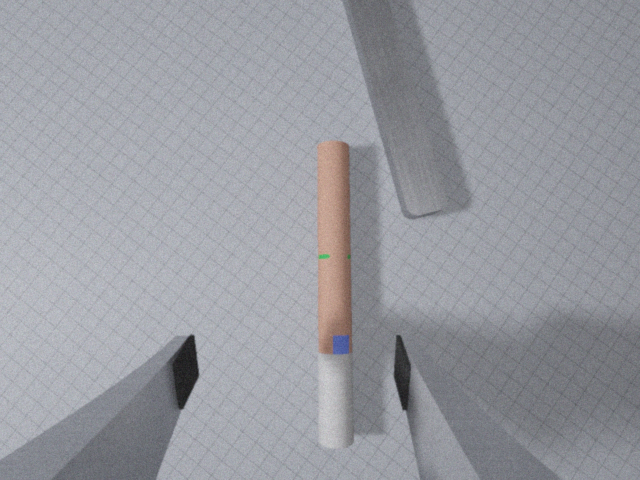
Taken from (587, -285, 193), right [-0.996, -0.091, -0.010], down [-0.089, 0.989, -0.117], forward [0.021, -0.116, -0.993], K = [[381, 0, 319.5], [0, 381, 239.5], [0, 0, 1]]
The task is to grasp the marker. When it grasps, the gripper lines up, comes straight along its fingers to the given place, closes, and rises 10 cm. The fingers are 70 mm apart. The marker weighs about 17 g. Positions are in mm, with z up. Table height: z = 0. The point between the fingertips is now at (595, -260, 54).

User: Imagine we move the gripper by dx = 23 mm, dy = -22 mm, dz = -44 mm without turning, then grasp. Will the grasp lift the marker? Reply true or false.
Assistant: false
